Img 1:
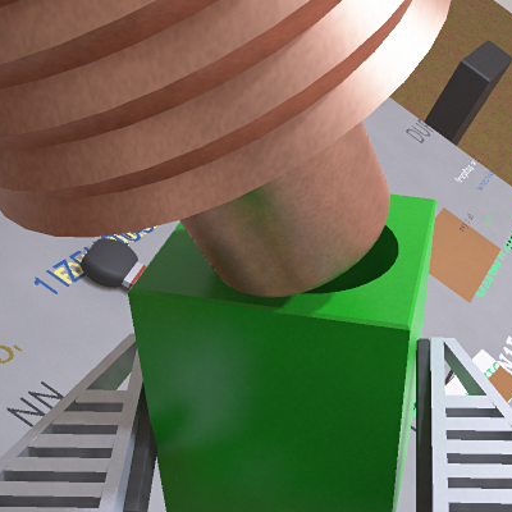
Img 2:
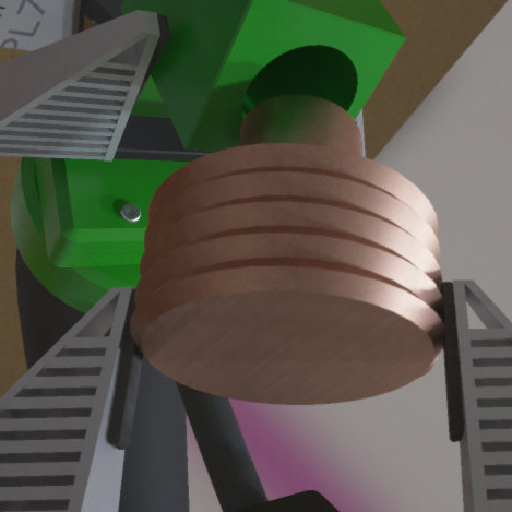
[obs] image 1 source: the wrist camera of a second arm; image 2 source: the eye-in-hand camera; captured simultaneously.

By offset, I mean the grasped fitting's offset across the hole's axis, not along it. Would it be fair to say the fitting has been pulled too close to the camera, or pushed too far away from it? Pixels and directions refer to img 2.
pushed
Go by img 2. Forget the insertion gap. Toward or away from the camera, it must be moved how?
Toward the camera
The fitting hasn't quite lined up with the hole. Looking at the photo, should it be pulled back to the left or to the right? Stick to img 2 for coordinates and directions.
It should be pulled back to the right.
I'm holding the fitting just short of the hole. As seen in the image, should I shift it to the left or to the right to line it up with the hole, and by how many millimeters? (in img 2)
To the right, 3.8 mm
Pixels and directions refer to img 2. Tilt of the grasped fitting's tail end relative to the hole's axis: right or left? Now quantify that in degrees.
Left, 24°
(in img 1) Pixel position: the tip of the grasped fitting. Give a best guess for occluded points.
[302, 229]
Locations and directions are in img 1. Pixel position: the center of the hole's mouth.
[308, 243]
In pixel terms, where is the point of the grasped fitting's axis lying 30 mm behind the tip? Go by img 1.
[184, 13]
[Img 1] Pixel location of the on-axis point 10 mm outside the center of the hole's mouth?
[308, 176]
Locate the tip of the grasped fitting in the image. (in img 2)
[301, 136]
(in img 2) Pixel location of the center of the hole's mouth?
[301, 99]
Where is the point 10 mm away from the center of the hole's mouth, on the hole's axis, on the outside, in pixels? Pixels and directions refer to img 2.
[321, 133]
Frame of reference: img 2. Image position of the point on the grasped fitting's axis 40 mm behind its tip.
[294, 310]
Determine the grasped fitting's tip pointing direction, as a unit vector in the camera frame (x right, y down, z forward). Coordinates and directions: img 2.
[-0.02, -0.89, 0.45]
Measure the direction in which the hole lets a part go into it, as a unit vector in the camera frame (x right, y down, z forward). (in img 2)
[-0.44, -0.80, 0.41]
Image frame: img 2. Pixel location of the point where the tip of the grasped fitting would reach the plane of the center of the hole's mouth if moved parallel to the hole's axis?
[292, 119]
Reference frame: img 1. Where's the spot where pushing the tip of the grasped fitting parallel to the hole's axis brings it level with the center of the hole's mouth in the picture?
[302, 263]
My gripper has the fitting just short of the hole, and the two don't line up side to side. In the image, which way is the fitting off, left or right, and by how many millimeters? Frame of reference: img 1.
Left, 0.8 mm
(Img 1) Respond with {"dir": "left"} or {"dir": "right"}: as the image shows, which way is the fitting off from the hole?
{"dir": "left"}
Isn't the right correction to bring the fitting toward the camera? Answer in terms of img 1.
No
